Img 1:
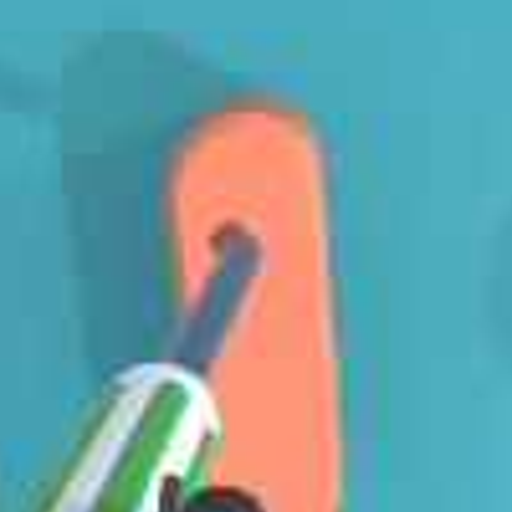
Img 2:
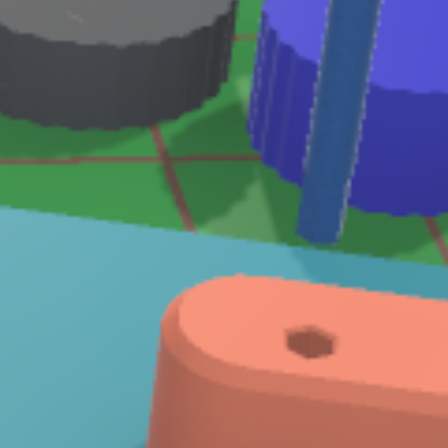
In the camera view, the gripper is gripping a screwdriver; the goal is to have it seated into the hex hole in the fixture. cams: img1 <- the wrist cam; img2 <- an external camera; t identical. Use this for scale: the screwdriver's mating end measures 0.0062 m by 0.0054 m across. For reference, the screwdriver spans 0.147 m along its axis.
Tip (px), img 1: (243, 252)
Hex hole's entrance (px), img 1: (227, 242)
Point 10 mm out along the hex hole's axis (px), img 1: (224, 255)
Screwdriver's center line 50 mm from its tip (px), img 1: (200, 336)
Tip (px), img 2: (318, 233)
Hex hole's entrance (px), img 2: (310, 341)
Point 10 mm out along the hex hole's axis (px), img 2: (320, 276)
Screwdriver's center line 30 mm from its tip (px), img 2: (350, 32)
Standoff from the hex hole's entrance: 14 mm
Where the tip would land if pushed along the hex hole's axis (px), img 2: (304, 326)
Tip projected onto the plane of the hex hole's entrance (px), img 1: (247, 234)
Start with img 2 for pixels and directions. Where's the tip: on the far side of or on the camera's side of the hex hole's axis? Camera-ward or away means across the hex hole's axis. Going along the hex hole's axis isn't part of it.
Far side
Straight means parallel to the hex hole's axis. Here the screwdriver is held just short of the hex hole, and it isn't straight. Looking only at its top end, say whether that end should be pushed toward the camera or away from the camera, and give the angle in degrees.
Away from the camera, 4°
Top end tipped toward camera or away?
toward
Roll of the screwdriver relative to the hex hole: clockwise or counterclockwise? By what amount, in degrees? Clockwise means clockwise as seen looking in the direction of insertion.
Hard to tell from this view: somewhere between 15° clockwise and 16° counterclockwise. I'd look again from closer, or from another side.
